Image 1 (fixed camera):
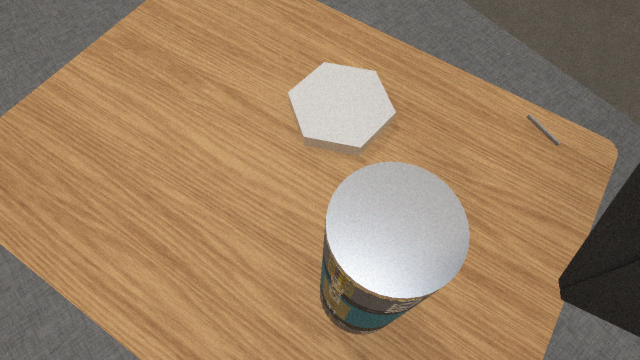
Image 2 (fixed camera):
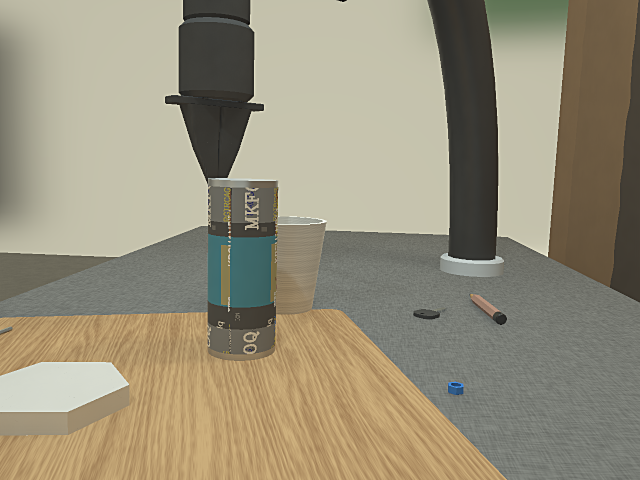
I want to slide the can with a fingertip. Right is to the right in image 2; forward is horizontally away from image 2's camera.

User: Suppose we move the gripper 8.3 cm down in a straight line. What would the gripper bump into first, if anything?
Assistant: Nothing
